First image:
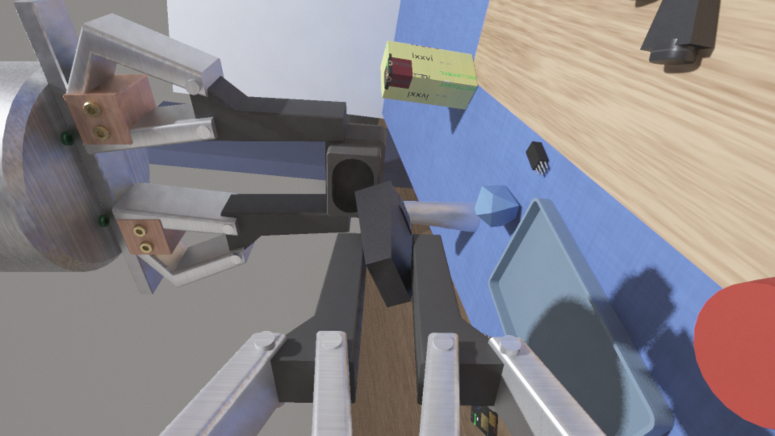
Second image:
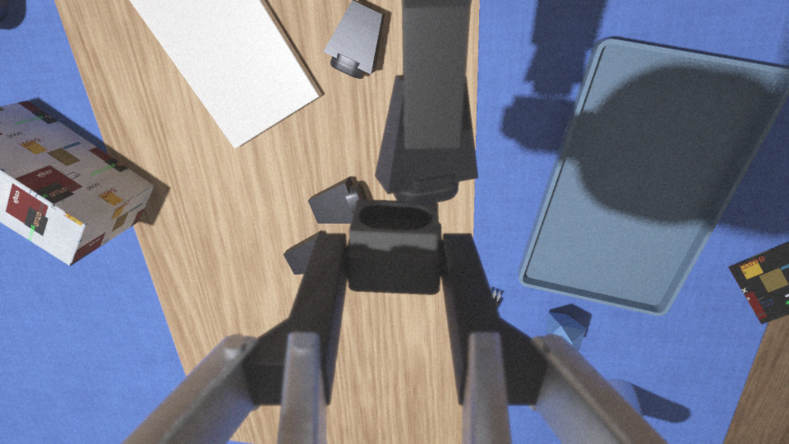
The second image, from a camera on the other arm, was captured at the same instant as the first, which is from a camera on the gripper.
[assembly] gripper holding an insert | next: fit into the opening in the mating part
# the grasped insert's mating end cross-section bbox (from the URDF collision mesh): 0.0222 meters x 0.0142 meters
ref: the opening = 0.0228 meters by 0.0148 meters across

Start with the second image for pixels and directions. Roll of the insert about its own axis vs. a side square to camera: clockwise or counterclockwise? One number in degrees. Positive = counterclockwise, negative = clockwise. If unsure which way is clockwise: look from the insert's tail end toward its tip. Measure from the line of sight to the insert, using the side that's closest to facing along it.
24
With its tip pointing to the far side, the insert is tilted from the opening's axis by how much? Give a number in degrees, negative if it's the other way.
-1
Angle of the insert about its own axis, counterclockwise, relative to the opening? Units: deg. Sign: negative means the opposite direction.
24
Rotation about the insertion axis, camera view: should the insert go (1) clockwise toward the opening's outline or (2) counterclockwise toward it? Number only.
1
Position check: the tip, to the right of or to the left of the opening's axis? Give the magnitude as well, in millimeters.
right, 9.5 mm
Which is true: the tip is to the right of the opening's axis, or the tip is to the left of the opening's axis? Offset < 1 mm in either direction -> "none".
right
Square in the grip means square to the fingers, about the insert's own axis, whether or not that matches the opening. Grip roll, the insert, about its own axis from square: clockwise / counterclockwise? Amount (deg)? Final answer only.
counterclockwise, 20°
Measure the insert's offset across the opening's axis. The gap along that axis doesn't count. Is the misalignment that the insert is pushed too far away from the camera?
Yes
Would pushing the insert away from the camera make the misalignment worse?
Yes
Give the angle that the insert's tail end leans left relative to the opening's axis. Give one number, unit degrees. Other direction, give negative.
0
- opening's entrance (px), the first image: (352, 187)
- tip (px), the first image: (387, 211)
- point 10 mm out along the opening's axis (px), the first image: (350, 202)
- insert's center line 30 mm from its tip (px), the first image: (388, 265)
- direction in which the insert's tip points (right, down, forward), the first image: [-0.01, -0.57, 0.82]
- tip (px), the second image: (425, 193)
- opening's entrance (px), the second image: (395, 215)
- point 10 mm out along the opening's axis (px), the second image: (395, 187)
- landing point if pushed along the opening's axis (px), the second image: (425, 194)
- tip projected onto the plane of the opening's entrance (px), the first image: (387, 211)
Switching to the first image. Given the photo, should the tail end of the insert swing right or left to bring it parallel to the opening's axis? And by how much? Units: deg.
left, 1°
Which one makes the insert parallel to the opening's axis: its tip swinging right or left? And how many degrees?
right, 1°
